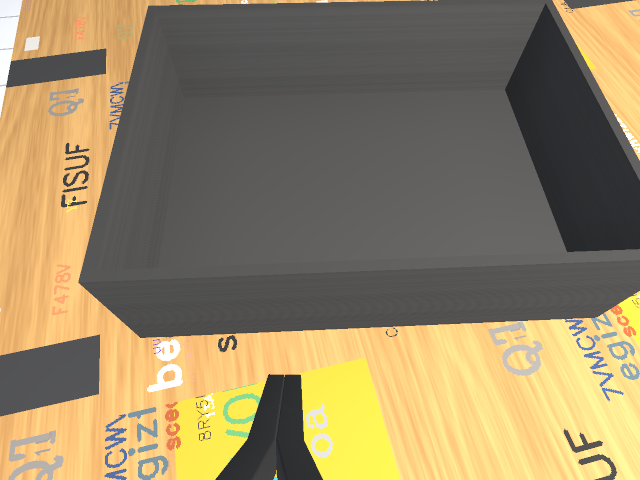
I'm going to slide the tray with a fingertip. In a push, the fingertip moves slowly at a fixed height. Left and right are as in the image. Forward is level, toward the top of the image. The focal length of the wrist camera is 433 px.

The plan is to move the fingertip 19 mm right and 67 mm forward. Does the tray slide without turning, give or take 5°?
Yes.
